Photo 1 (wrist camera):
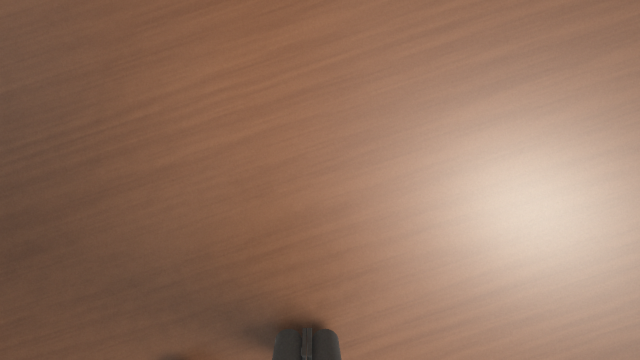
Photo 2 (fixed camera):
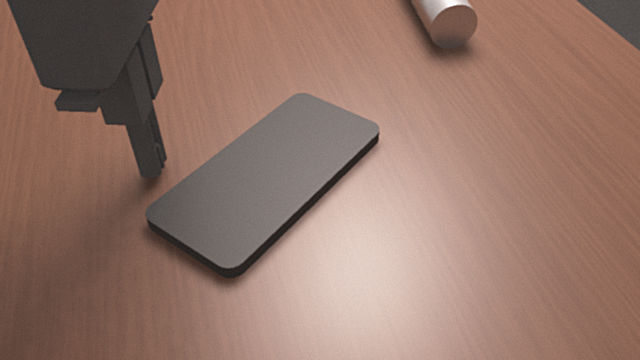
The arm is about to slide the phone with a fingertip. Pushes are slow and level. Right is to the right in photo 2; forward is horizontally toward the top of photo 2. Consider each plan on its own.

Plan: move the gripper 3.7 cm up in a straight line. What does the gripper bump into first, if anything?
Nothing

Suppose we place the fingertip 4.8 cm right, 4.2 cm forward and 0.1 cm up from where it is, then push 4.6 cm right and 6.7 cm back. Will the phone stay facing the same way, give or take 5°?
No

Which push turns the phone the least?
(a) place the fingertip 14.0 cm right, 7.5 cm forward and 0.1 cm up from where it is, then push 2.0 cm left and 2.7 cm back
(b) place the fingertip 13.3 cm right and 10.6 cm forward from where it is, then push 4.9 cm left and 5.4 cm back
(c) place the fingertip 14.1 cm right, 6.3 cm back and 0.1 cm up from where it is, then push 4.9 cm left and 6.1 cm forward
(a)
